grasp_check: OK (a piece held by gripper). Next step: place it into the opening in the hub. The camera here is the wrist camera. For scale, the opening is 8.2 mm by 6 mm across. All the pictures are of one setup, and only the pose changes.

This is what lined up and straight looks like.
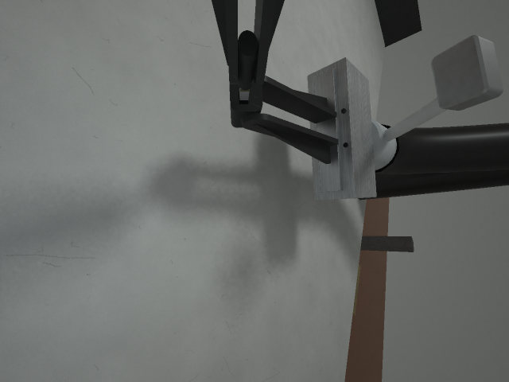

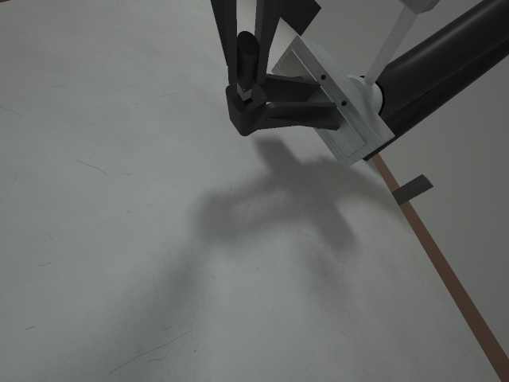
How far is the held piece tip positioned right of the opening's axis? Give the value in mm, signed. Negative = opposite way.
-1.2
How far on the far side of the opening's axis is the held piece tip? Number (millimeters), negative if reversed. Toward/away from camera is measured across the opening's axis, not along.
+2.1
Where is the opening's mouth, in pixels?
(245, 98)
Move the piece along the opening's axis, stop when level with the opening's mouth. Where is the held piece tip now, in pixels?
(243, 95)
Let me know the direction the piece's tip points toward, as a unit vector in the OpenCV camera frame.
[-0.09, 0.05, 1.00]

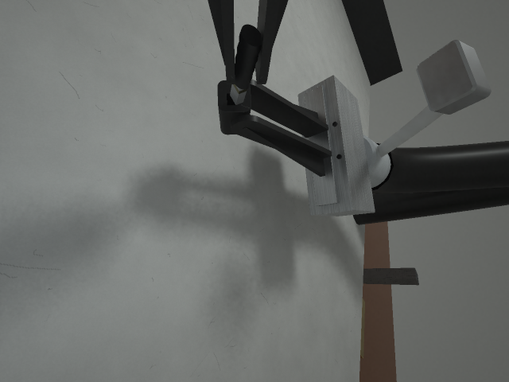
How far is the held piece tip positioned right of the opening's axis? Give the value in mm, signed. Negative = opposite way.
+3.0
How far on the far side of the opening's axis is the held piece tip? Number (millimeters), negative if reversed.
-1.7
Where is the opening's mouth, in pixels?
(231, 99)
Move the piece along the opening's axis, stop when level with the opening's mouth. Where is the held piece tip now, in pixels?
(236, 101)
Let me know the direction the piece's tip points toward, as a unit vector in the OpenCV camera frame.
[-0.22, 0.20, 0.96]

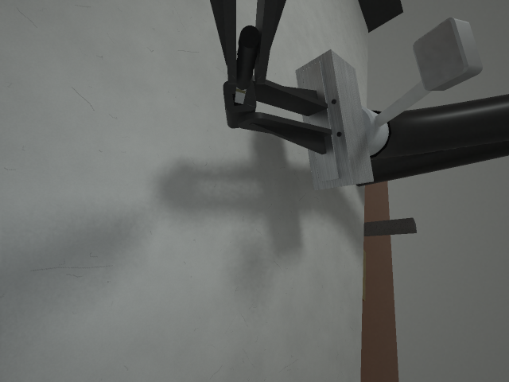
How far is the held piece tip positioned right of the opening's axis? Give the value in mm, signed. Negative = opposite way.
+1.5
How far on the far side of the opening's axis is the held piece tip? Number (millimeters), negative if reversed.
-4.4
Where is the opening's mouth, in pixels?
(237, 99)
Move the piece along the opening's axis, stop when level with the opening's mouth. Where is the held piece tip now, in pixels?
(239, 106)
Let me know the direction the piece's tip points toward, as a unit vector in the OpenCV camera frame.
[-0.15, 0.17, 0.97]

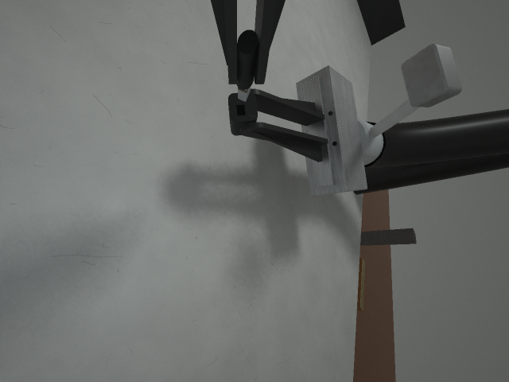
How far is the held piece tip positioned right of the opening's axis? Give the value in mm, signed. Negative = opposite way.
+1.3
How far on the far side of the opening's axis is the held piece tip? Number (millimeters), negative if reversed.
-2.9
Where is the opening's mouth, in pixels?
(240, 110)
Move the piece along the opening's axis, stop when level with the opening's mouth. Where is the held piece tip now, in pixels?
(242, 114)
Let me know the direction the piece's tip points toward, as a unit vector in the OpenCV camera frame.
[-0.08, 0.07, 0.99]

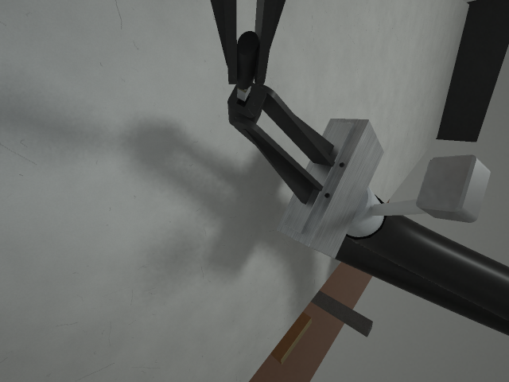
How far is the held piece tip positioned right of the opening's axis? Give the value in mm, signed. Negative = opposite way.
+0.1
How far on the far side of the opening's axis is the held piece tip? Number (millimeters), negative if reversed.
0.0
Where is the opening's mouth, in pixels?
(243, 99)
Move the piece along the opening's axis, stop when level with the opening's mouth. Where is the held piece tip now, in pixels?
(243, 99)
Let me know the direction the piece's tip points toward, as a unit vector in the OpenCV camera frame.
[-0.09, 0.05, 1.00]

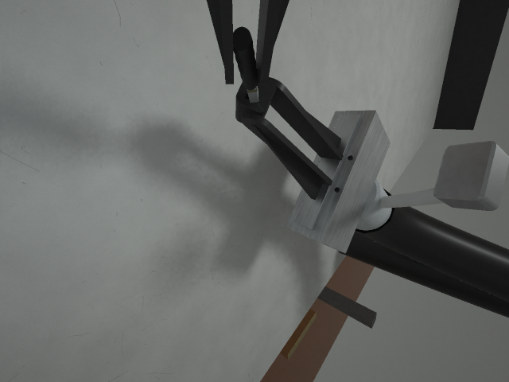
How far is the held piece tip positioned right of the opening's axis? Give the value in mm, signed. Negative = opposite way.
+1.8
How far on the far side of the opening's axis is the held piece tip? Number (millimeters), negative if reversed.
-2.0
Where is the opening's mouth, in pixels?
(251, 94)
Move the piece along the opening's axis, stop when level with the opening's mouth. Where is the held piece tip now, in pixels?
(254, 97)
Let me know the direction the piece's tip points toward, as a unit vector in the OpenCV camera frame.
[0.12, 0.13, 0.98]

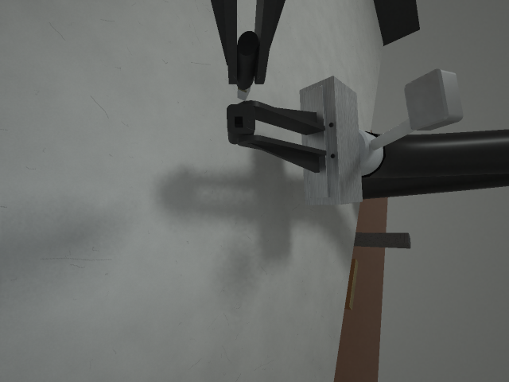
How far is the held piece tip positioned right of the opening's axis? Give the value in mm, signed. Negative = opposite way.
+2.0
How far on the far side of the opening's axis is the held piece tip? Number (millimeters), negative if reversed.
+8.1
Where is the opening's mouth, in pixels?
(238, 122)
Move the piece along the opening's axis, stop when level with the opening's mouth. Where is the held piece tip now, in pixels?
(242, 111)
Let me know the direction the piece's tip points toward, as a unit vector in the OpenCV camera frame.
[-0.09, 0.05, 1.00]
